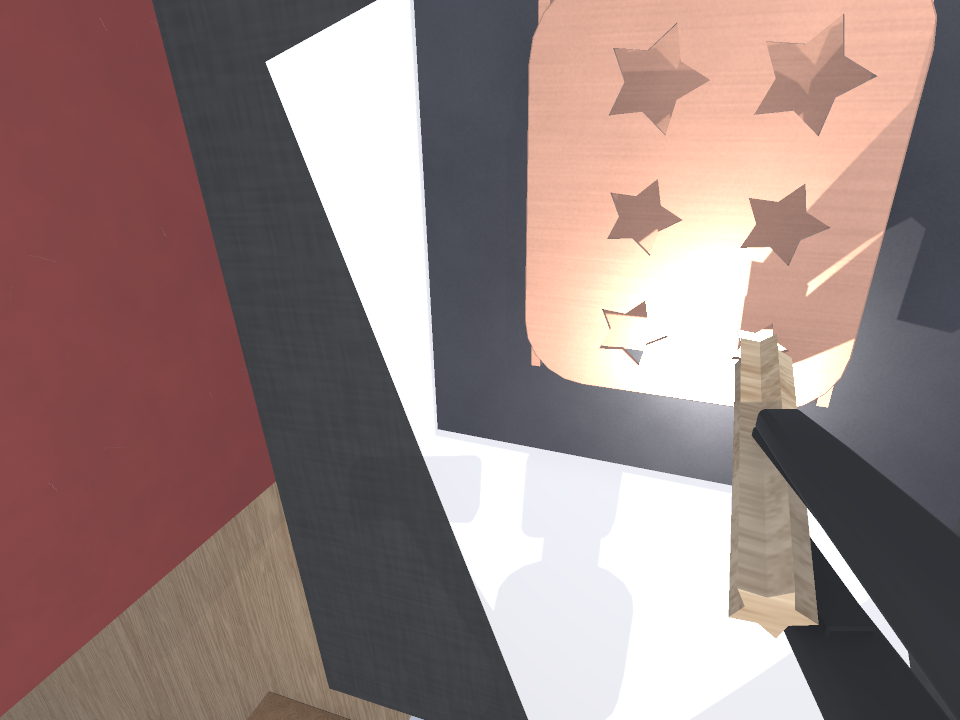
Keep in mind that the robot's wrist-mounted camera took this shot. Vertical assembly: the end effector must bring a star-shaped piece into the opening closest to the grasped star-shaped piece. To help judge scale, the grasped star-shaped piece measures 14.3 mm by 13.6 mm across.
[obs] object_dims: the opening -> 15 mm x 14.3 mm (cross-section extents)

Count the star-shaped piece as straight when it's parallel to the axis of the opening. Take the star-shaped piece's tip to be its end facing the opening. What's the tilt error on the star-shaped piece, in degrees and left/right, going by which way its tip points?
2° right
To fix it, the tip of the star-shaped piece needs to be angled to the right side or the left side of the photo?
It needs to be angled to the left side.
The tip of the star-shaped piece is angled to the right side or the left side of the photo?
It is angled to the right side.
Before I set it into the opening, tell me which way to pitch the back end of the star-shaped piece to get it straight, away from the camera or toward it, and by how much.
Toward the camera by 11°
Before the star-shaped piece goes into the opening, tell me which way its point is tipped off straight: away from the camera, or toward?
Toward
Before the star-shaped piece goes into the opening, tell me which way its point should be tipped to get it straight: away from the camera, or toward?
Away
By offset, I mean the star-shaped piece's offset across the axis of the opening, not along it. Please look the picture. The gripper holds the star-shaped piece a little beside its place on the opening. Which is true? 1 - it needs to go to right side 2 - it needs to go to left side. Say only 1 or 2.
2
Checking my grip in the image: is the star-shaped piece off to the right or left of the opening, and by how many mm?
Right, 0.8 mm
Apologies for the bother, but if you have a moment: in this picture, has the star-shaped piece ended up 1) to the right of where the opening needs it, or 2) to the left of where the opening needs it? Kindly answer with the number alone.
1
